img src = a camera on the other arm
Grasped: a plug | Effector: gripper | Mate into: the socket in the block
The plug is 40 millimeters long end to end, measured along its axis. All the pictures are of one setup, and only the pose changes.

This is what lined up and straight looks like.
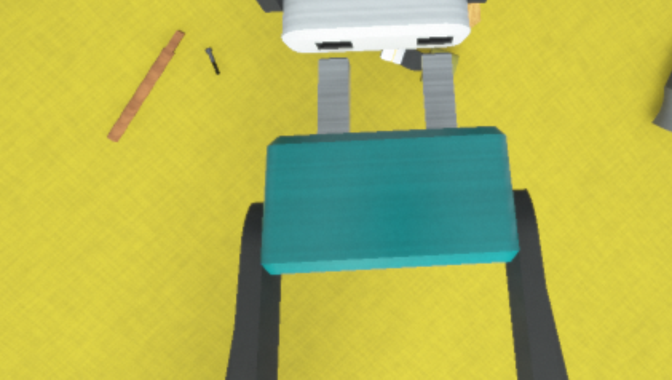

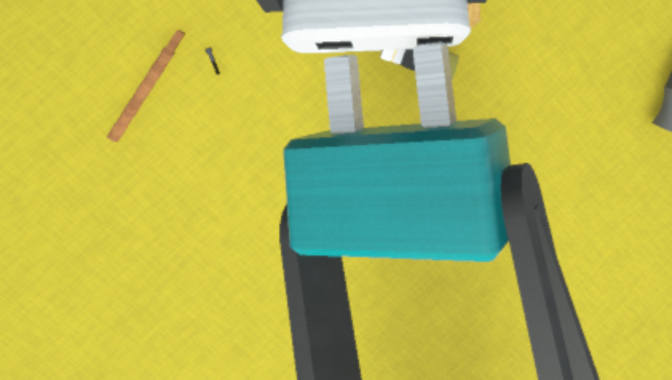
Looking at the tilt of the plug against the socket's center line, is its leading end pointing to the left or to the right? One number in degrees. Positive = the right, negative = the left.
-4

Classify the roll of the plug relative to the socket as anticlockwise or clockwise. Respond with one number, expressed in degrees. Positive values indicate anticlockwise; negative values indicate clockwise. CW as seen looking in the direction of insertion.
26

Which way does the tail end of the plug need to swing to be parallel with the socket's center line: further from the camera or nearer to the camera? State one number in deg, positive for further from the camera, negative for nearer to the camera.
-14

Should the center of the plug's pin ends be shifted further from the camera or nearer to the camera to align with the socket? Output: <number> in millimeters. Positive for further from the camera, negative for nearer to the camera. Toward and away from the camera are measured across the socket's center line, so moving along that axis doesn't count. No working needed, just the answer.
-0.3

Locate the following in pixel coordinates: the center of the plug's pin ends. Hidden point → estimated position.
(383, 50)

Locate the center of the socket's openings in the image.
(384, 43)

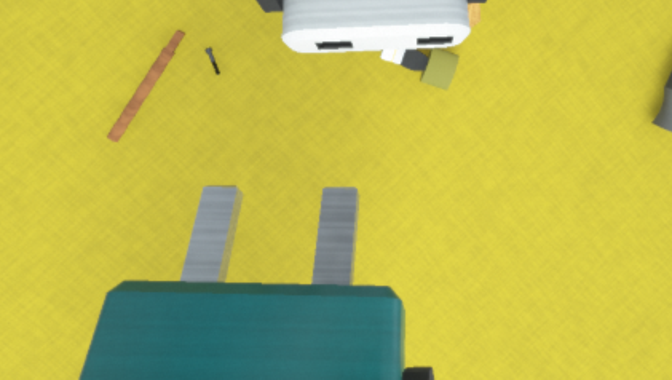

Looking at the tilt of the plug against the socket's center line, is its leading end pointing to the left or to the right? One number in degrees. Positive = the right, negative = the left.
6

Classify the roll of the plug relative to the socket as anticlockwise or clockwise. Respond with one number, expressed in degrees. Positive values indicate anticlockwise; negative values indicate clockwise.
2

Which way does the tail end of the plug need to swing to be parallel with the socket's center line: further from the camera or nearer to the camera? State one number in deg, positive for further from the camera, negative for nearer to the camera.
14

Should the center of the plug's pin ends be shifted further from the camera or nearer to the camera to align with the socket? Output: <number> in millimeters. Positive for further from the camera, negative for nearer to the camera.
4.7

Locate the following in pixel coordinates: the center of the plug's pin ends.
(282, 188)

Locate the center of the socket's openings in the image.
(384, 43)

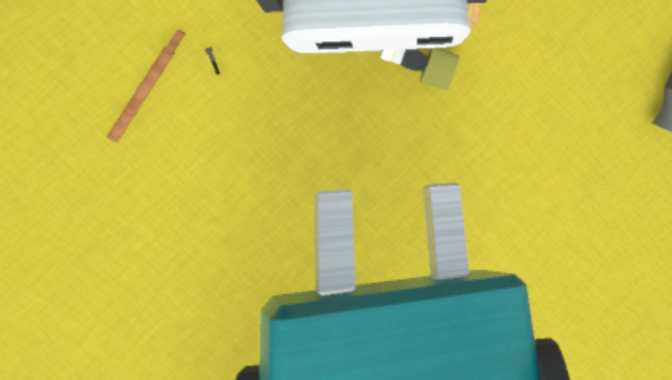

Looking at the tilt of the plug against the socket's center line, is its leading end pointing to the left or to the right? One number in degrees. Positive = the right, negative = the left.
-2

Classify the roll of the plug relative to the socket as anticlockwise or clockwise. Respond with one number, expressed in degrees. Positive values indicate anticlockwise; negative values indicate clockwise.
-19

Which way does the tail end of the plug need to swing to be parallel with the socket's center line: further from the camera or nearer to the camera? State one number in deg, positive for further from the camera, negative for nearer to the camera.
0

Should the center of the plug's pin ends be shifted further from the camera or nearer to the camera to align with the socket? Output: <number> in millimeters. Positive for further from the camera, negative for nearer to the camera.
2.1

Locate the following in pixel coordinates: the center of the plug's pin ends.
(388, 187)

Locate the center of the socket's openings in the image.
(384, 43)

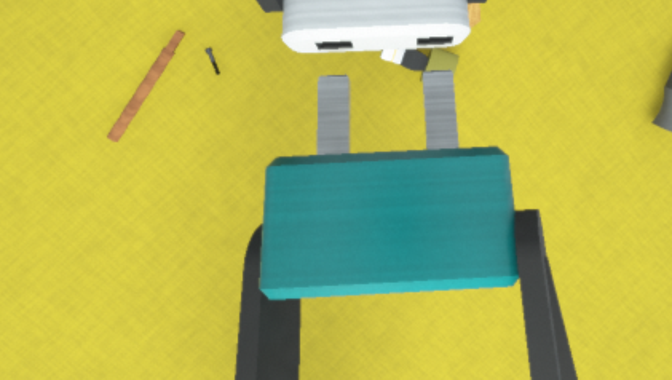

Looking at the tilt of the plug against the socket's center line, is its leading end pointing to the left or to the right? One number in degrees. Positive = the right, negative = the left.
0

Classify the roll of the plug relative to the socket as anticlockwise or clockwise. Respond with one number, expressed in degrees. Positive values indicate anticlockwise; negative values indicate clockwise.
0

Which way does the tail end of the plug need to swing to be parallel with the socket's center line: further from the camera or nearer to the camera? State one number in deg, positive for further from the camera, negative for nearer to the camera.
0

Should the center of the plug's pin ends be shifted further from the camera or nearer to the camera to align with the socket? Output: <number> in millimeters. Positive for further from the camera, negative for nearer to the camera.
0.1

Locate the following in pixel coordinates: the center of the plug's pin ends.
(385, 74)

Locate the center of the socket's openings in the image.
(384, 43)

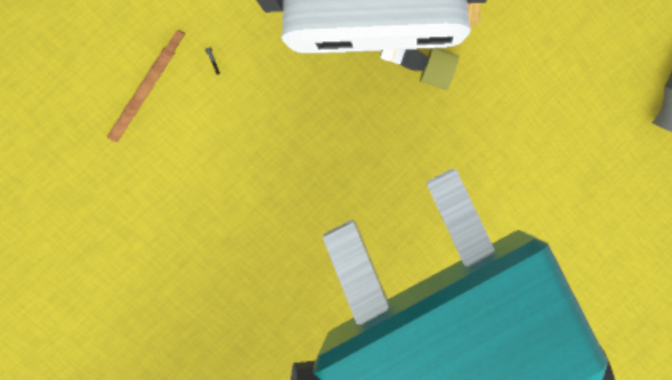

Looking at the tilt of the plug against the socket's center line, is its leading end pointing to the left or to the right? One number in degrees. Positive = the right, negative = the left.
-23

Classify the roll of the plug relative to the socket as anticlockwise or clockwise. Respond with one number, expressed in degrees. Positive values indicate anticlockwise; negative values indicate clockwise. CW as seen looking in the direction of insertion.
1

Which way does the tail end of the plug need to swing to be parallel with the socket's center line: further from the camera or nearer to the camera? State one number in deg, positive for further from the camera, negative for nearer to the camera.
-4

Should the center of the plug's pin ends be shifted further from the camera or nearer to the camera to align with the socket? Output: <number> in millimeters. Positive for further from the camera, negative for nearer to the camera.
0.0

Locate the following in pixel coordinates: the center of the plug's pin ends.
(390, 200)

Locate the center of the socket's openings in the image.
(384, 43)
